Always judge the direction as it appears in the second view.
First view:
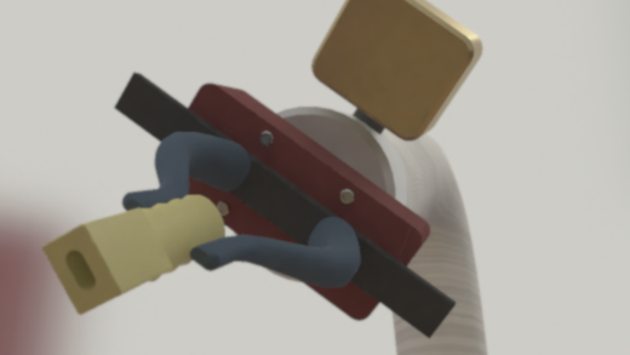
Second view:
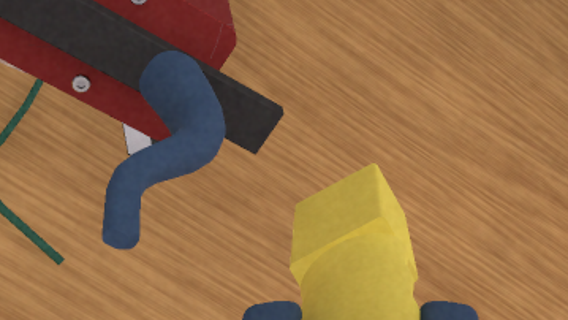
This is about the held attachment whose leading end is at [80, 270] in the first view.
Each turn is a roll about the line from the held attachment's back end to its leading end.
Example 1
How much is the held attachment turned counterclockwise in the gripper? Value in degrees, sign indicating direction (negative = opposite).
29
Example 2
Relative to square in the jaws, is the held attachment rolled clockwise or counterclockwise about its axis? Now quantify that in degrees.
counterclockwise, 29 degrees
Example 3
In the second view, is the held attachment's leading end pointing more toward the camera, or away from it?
away
